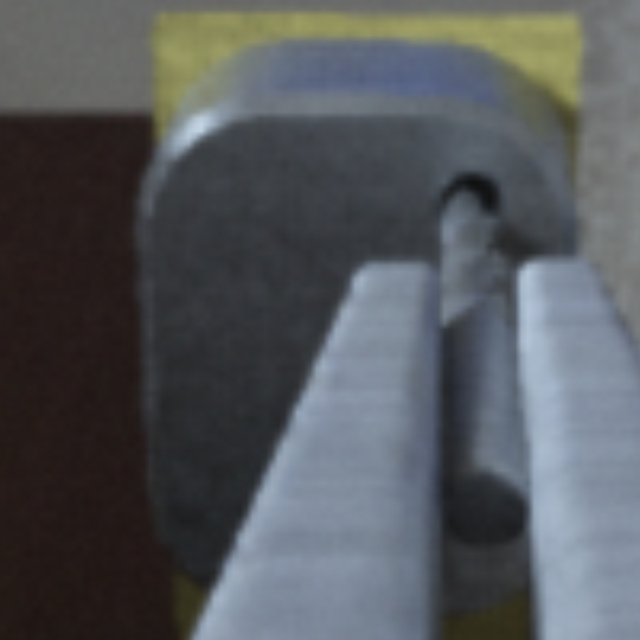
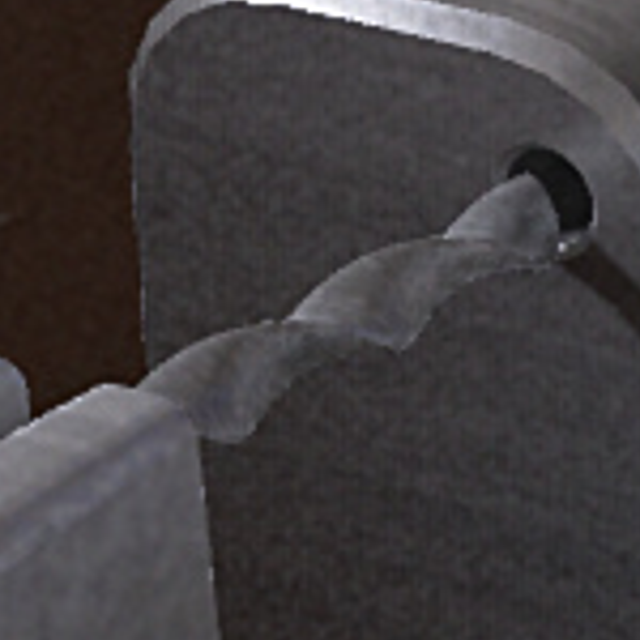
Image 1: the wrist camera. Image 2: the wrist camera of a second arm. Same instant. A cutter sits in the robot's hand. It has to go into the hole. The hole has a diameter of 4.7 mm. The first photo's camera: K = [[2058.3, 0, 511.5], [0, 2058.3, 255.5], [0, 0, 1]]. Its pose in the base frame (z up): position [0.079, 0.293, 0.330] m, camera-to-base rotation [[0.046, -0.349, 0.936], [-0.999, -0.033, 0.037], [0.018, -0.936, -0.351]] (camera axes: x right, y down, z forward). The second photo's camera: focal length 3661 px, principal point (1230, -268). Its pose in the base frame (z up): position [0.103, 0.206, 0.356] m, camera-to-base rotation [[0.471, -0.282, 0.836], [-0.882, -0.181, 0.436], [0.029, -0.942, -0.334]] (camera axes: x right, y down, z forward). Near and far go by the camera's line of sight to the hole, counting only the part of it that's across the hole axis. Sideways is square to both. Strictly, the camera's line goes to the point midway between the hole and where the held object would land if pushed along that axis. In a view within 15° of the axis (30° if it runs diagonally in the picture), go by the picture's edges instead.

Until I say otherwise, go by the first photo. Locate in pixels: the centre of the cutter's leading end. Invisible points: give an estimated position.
(471, 216)

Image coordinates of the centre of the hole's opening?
(471, 205)

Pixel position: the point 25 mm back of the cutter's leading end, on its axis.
(476, 308)

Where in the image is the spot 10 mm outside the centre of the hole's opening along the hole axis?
(471, 253)

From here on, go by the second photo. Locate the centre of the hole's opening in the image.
(543, 201)

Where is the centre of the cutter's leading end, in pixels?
(538, 218)

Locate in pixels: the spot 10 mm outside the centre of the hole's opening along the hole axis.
(409, 296)

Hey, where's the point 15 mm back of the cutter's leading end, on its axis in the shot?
(333, 330)

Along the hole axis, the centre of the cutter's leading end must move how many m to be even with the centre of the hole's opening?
0.0004 m

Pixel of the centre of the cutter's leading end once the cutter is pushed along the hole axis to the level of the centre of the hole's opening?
(543, 215)

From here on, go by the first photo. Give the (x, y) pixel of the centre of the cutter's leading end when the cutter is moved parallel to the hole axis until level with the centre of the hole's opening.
(471, 214)

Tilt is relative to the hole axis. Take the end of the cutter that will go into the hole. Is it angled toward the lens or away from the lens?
Away from the lens

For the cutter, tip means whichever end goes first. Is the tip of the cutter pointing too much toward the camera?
No

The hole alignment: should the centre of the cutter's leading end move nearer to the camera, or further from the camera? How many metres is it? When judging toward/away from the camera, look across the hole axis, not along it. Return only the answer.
0.0007 m nearer

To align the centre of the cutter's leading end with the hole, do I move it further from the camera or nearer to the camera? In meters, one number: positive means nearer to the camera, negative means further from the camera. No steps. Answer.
+0.0007

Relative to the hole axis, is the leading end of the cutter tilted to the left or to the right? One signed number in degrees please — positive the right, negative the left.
-0.6

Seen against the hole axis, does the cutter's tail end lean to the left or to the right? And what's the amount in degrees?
0.6 degrees right
